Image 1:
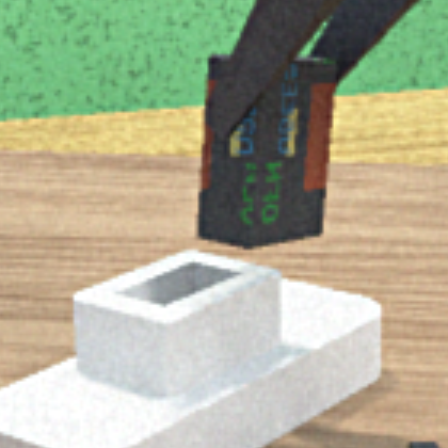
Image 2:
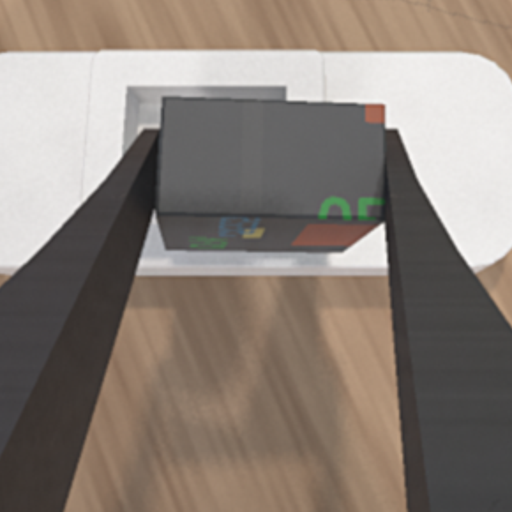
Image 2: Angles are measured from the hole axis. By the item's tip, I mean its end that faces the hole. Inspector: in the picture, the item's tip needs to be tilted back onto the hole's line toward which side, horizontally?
Right
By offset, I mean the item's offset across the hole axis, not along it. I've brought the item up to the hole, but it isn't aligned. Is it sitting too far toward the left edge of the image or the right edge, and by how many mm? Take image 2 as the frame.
The right edge, 10.2 mm
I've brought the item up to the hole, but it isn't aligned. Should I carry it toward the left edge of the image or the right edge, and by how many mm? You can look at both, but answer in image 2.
The left edge, 10.2 mm
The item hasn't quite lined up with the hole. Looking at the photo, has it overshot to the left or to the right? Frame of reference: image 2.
It has overshot to the right.
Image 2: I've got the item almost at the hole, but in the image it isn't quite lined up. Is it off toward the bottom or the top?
bottom
